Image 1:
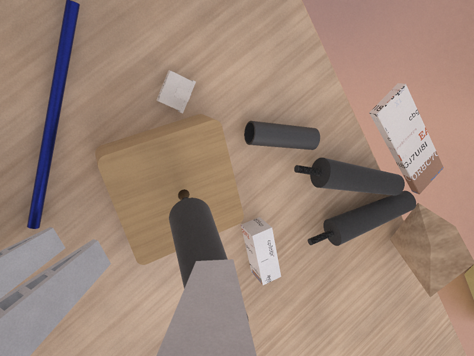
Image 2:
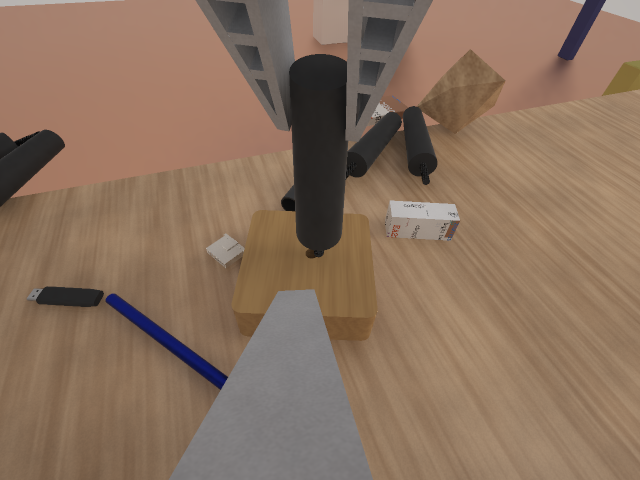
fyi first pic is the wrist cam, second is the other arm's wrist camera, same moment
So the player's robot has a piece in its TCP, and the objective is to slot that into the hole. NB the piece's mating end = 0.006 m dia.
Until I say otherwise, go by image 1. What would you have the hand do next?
Swing the piece's rear end 10° to the right, pivoting on its tip. Shift the piece 1.0 mm to the left and 4.1 mm toward the top of the picture. Then slide it straight in.

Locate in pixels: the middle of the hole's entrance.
[183, 195]

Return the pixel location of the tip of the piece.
[185, 201]

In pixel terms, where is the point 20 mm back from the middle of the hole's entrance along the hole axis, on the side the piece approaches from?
[193, 206]

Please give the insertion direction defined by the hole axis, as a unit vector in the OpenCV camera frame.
[-0.41, -0.29, 0.87]

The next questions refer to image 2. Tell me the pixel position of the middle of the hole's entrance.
[311, 253]

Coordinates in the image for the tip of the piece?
[318, 253]

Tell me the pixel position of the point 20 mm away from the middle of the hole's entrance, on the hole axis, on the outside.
[311, 230]

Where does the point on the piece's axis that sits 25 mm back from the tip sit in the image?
[319, 229]

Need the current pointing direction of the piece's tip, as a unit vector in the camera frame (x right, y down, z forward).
[-0.01, 0.53, 0.85]

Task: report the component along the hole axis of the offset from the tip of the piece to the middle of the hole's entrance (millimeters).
0.6

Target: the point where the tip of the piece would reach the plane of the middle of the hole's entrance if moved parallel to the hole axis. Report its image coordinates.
[318, 253]

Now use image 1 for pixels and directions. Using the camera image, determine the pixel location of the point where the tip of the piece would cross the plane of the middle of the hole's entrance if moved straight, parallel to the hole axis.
[185, 200]

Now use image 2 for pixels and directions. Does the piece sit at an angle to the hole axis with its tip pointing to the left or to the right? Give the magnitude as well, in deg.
1° right
